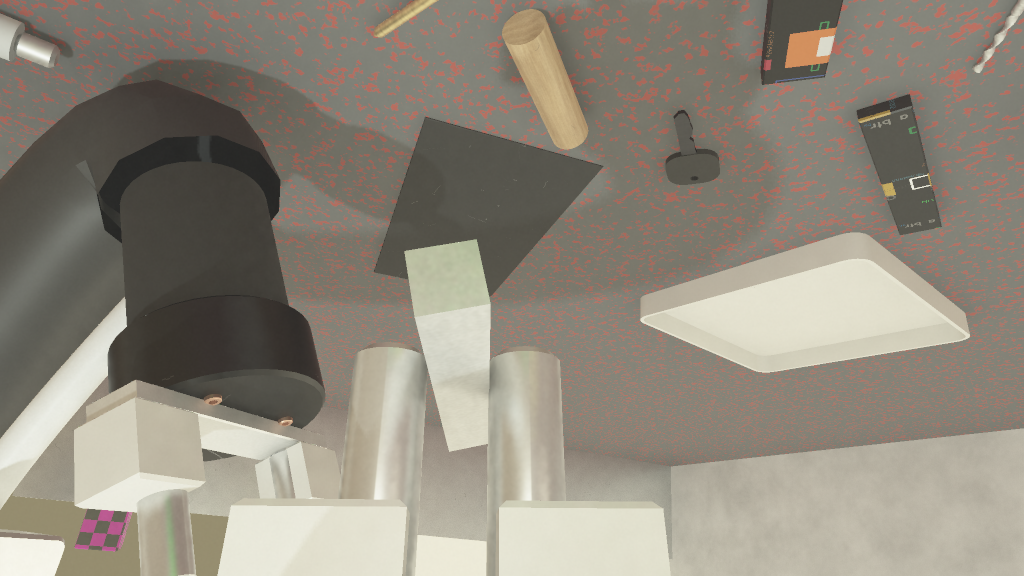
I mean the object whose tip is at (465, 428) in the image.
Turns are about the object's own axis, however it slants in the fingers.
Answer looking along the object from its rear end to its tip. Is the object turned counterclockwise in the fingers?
yes
